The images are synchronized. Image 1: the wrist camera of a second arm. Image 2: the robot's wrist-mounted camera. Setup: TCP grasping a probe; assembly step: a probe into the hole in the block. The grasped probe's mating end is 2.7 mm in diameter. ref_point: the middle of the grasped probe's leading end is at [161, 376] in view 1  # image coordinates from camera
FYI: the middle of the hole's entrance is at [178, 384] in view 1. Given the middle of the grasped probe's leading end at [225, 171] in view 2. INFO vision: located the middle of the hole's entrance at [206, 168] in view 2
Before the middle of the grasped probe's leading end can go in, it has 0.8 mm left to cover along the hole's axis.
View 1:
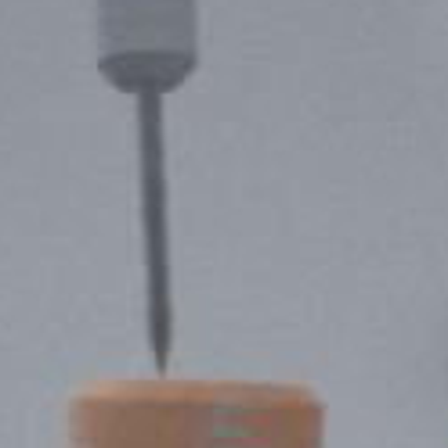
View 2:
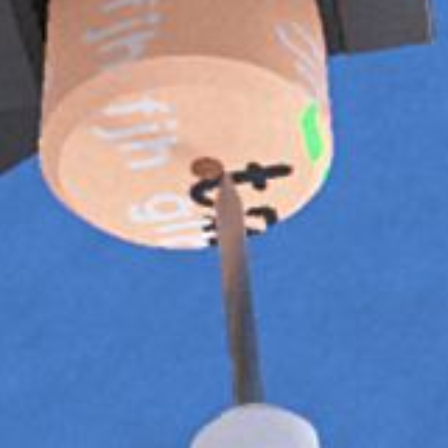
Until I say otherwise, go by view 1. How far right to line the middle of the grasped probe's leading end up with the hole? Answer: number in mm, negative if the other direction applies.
1.8
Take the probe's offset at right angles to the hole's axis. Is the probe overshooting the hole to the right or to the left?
left
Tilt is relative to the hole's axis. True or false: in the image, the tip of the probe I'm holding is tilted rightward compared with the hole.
True
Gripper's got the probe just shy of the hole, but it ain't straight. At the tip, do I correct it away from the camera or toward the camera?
Toward
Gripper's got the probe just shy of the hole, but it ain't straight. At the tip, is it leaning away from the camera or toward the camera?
Away
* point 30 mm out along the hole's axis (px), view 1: [184, 88]
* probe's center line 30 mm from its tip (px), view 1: [147, 75]
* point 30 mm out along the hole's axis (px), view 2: [211, 446]
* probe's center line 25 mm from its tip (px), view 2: [247, 387]
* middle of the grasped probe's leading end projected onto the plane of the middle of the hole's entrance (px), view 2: [225, 165]
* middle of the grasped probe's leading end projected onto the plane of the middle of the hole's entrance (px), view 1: [161, 383]
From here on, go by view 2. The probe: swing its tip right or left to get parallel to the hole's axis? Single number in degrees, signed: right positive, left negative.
3
